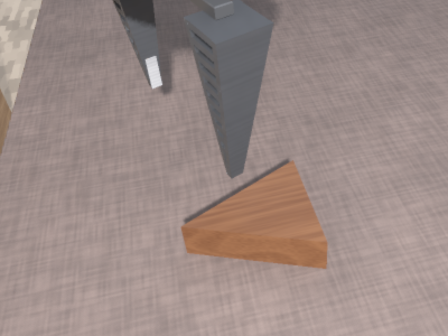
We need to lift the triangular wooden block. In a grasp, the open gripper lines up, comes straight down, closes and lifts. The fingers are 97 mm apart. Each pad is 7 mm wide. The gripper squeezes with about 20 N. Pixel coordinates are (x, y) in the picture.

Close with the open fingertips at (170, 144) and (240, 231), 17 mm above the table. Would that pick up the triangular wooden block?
No.
